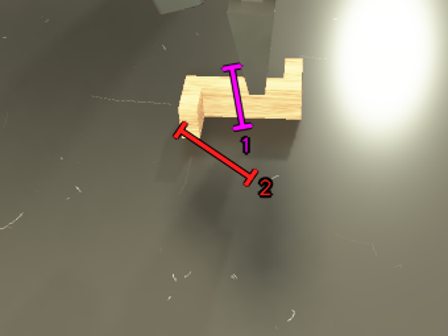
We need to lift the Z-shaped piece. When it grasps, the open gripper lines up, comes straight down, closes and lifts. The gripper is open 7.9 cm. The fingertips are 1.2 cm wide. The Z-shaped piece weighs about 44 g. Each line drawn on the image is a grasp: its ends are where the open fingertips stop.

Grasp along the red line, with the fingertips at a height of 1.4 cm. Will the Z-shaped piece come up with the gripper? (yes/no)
no
